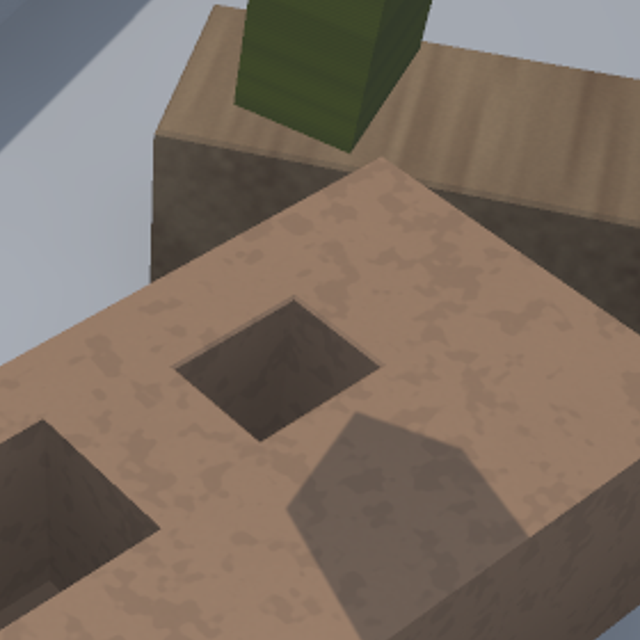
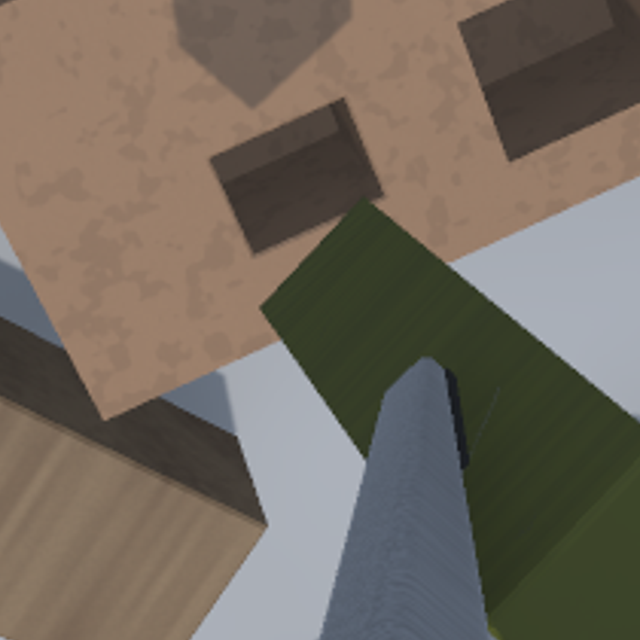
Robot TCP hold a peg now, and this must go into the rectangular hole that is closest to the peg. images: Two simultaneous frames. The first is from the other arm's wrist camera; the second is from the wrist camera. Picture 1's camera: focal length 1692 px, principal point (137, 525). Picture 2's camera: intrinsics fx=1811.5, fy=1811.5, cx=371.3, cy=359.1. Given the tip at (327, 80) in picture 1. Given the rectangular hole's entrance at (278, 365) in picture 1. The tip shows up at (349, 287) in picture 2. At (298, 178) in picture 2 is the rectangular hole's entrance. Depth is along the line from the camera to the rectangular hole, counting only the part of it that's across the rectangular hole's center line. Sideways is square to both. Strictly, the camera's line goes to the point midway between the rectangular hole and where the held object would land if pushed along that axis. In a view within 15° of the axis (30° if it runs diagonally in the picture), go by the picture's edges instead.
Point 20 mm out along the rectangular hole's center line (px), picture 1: (293, 224)
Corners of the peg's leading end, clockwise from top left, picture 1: (309, 12), (411, 54), (346, 152), (240, 107)
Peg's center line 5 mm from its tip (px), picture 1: (335, 39)
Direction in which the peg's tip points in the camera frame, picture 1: [-0.05, 0.52, 0.85]
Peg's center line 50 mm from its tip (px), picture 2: (485, 432)
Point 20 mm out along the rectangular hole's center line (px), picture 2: (331, 234)
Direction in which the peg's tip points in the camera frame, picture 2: [-0.22, -0.27, 0.94]
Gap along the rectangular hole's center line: 37 mm
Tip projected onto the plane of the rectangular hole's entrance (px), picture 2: (286, 174)
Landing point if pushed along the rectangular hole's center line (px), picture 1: (293, 366)

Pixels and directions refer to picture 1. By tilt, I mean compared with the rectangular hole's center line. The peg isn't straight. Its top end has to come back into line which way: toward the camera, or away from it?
away

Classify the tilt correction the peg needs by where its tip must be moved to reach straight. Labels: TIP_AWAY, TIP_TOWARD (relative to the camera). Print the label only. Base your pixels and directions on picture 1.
TIP_TOWARD

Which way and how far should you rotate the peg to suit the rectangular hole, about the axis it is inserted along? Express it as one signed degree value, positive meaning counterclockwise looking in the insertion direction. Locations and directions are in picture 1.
-22°

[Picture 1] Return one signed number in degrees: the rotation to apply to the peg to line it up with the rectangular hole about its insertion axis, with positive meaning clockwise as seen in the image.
22

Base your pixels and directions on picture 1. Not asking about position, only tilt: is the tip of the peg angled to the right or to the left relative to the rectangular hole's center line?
Left

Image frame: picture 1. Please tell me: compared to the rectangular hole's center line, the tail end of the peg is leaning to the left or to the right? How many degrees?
Right, 3°

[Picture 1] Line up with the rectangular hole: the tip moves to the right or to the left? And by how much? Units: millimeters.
Left, 2 mm

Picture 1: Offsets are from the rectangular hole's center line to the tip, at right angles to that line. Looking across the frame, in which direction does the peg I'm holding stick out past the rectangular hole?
To the right.

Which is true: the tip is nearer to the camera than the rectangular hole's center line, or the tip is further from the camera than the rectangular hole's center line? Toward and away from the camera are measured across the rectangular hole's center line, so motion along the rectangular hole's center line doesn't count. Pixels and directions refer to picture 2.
Nearer

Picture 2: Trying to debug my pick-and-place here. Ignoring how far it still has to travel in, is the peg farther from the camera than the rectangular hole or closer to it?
Closer

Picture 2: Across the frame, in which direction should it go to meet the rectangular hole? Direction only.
right

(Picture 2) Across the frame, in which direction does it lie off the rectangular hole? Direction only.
left
